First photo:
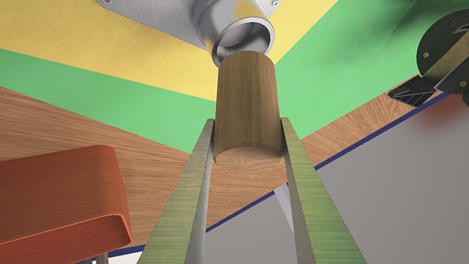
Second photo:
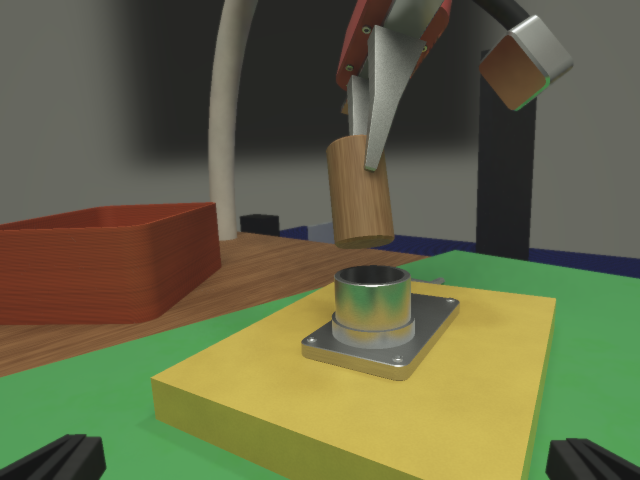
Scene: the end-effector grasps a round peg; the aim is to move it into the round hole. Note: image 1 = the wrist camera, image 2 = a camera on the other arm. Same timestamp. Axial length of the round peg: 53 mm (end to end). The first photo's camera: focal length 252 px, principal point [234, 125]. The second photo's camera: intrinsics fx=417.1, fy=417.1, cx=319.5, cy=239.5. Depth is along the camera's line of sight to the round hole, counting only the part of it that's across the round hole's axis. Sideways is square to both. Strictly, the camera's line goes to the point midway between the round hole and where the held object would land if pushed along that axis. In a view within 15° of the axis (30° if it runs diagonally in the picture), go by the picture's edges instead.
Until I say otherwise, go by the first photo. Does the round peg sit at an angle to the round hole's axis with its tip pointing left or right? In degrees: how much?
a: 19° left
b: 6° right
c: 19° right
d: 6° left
c

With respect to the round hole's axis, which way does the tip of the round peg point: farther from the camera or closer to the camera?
farther
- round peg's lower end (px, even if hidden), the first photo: [246, 70]
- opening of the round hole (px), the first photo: [244, 47]
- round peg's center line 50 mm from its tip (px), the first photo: [247, 154]
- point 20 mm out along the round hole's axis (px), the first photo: [258, 72]
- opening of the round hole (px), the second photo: [371, 274]
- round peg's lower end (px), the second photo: [364, 244]
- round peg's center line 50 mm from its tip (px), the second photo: [355, 152]
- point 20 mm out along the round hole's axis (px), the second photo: [371, 235]
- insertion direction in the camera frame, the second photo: [0.04, 0.98, 0.18]
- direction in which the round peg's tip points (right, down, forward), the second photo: [0.08, 0.98, -0.18]
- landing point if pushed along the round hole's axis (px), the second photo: [365, 272]
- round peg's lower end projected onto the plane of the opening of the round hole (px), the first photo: [236, 52]

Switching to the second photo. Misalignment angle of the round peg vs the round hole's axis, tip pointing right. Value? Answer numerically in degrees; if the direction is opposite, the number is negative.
5

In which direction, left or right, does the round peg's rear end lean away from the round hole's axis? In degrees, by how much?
left, 5°
